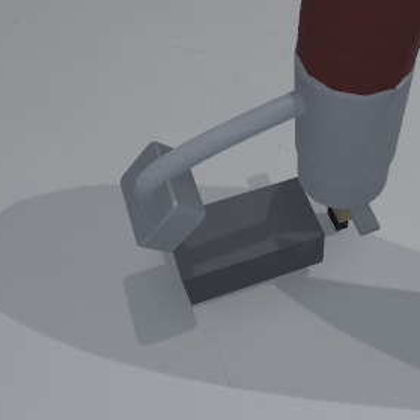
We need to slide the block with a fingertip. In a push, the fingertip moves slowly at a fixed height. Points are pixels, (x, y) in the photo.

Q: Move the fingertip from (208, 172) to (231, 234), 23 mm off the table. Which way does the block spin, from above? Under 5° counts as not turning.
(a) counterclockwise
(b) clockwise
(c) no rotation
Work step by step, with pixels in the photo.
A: In the photo, it goes mostly down.
The center of mass is at (245, 240).
The push's line passes left of the center of mass.
Pushing down, left of the center of mass, turns it counterclockwise.
Answer: a
